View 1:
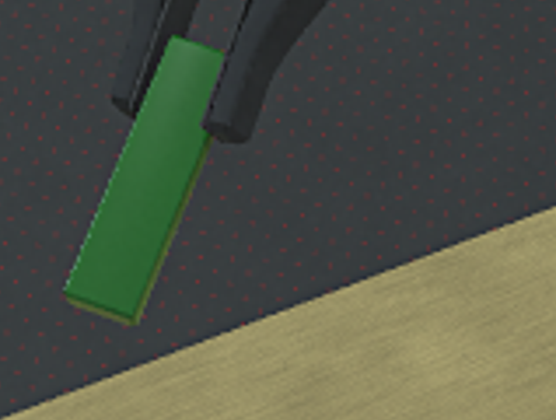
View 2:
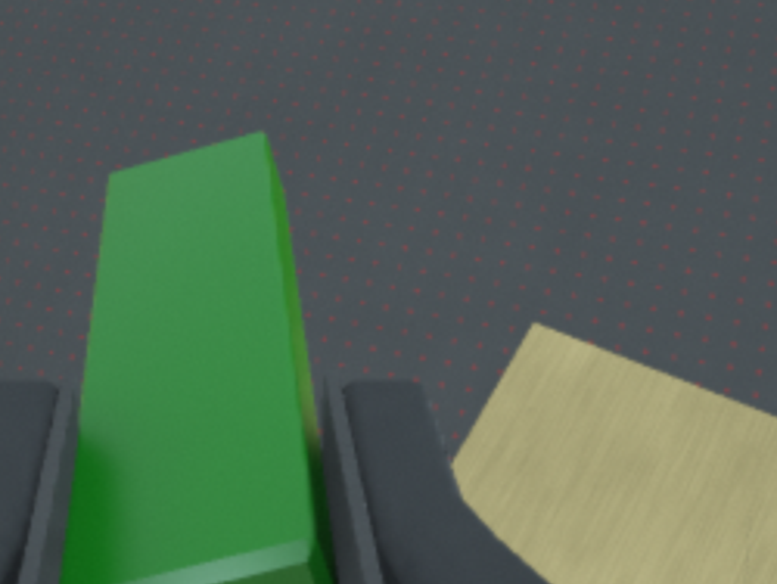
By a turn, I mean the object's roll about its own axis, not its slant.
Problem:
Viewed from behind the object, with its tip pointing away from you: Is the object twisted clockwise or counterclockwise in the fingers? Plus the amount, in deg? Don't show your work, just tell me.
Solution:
counterclockwise, 17 degrees
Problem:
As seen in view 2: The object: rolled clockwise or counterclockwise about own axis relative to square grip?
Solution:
counterclockwise
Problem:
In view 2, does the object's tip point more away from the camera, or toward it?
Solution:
away
